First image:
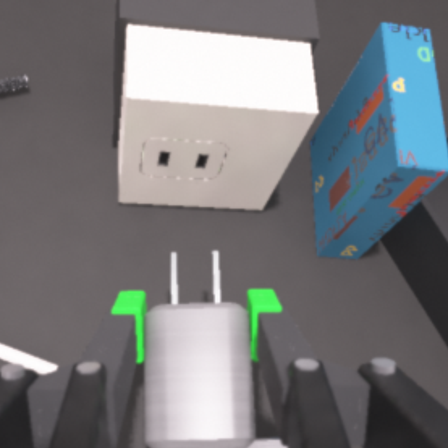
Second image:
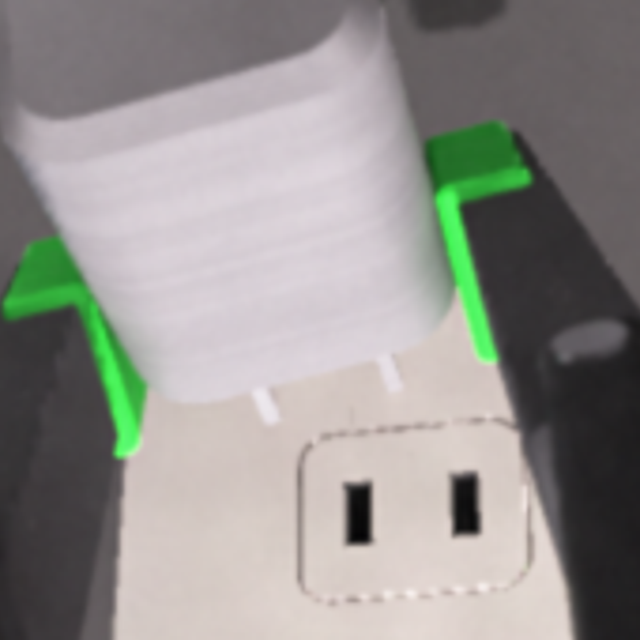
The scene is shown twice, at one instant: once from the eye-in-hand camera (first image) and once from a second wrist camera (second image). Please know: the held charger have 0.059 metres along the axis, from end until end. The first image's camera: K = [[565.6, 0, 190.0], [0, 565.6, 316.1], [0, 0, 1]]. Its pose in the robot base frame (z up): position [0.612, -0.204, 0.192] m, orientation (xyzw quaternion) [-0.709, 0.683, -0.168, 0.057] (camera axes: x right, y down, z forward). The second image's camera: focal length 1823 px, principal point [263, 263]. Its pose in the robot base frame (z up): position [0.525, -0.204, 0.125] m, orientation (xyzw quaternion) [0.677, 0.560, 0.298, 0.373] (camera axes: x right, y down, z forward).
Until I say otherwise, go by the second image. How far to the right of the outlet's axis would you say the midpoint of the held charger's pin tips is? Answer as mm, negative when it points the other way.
-2.9

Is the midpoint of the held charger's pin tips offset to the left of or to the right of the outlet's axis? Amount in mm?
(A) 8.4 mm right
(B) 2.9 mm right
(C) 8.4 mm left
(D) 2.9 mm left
D

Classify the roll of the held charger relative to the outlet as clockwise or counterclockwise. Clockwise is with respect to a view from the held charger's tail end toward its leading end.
counterclockwise

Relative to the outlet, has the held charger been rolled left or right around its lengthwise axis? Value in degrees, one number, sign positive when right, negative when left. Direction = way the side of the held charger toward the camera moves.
10.2

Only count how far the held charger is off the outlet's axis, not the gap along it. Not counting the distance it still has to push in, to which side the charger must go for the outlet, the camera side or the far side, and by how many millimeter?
To the far side, 1.1 mm.

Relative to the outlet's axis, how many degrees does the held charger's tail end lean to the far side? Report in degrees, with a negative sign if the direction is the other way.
1.8

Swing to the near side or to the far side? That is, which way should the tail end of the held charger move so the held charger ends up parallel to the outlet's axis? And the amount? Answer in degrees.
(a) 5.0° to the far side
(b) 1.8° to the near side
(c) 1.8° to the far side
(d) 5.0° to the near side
b

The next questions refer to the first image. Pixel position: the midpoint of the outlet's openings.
[182, 160]

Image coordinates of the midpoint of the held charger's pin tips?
[194, 255]

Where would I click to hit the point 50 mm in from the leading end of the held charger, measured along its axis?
[199, 418]

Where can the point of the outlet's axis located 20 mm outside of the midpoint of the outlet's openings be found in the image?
[184, 214]

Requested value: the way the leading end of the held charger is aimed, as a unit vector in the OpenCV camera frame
[-0.03, -0.96, 0.28]

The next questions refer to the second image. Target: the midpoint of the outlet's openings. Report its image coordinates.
[411, 508]

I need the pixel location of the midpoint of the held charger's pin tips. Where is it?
[330, 382]

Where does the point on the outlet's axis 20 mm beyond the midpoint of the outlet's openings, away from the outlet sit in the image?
[380, 430]

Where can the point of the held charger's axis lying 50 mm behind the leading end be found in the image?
[200, 65]

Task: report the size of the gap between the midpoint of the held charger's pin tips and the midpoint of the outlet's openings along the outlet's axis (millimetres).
35.0 mm

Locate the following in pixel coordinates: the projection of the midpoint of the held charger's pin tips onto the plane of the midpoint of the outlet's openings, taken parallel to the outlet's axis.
[392, 525]

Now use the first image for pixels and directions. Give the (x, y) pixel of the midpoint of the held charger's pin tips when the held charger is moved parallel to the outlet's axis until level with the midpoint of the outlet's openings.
[190, 157]
